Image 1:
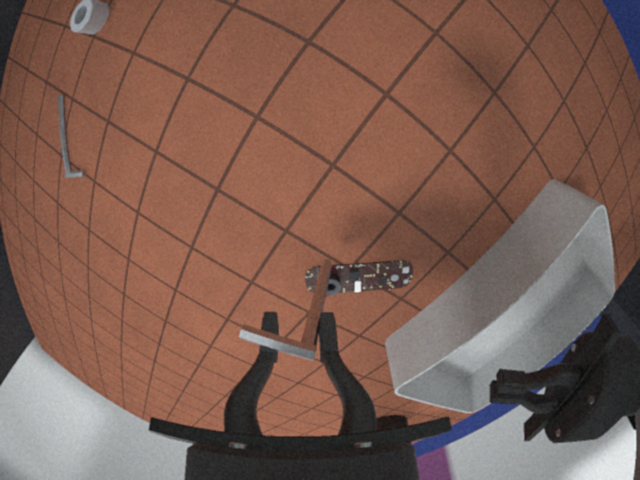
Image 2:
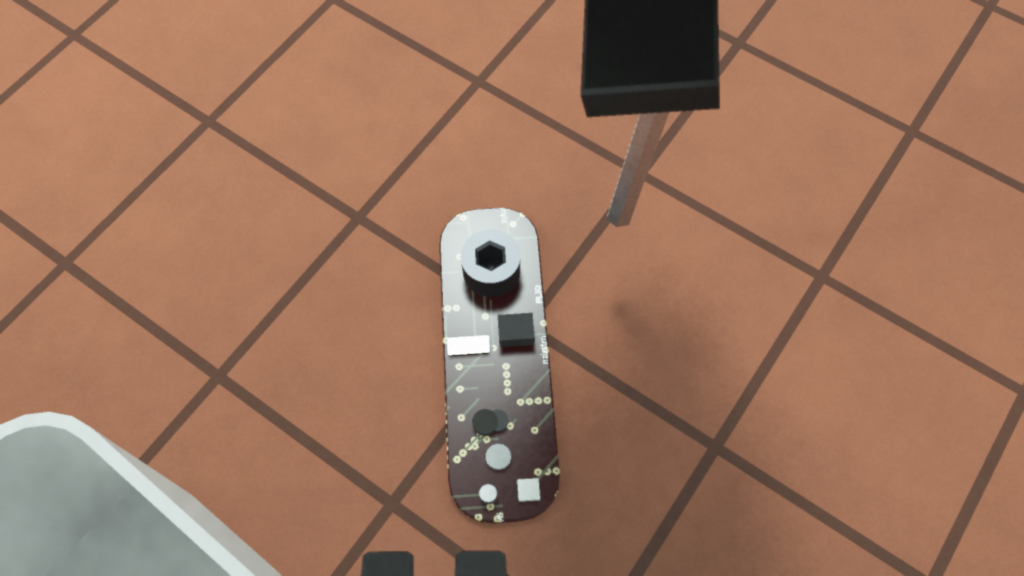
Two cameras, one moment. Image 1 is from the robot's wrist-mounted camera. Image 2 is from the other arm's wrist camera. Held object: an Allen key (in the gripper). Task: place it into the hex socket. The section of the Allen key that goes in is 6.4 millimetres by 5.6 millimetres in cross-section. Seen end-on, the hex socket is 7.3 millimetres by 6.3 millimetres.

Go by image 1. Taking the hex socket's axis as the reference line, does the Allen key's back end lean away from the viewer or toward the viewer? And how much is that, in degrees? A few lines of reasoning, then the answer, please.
If it were straight, the Allen key would be seen about 34° from end-on
It's seen about 28° from end-on
Its back end leans 34 - 28 = 6° toward the viewer, so its tip points away from the viewer
Answer: 6° toward

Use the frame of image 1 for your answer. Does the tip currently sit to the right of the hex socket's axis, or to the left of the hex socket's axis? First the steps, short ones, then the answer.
Tip at [326, 262], hex socket at [330, 287]
Gap along the axis ≈ 14.1 mm
Pushed straight in, it lands at [326, 251]
Its miss has a component of 3.0 px to the left
Scale that way ≈ 1.42 px/mm
Offset = 3.0 / 1.42 = 2.1 mm
Answer: left

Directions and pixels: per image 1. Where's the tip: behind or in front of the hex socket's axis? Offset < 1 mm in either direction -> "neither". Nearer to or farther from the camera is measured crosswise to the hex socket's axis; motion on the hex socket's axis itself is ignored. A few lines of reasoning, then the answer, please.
Image 1: tip at [326, 262], hex socket at [330, 287]
Image 2: tip at [618, 217], hex socket at [490, 255]
Let g be the gap along the axis, d the offset away from image 1's camera, and s the offset to the right in image 1
s ≈ -2.1 mm
In image 1 it looks -15.6 mm out along the axis: 0.63 g + 0.78 d + 0.01 s = -15.6
In image 2 it looks 31.6 mm across the axis (right is positive): -1.0 d - 0.05 s = 31.6
Solving: g = 14.3 mm, d = -31.5 mm
Answer: in front

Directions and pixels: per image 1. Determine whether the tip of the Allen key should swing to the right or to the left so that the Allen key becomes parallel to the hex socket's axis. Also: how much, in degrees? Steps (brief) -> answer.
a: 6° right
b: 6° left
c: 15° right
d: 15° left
Tip at [326, 262]
50 mm back along its center line: [315, 312]
If it were straight, that would be at [327, 321]
The difference has a component of 11.2 px to the left
At about 2.15 px/mm, that's 11.2 / 2.15 = 5.2 mm
Its back end leans asin(5.2 / 50) = 6° that way, so its tip points to the right
Answer: b

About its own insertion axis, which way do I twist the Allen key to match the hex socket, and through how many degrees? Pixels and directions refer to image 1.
Counterclockwise, through 18 degrees.
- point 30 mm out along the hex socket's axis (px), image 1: [331, 316]
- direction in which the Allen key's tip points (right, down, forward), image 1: [0.12, -0.38, 0.92]
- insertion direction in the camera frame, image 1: [0.02, -0.48, 0.88]
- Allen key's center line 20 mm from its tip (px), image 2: [636, 165]
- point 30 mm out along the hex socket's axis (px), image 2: [486, 194]
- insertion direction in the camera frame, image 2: [0.01, 0.42, 0.91]
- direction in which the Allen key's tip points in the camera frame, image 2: [-0.10, 0.52, 0.85]
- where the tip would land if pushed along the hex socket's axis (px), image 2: [613, 245]

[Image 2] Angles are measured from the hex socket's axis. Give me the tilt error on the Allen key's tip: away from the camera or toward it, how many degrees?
Toward the camera, 7°

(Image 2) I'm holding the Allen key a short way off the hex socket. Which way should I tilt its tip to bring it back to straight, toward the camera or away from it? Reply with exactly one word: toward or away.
away
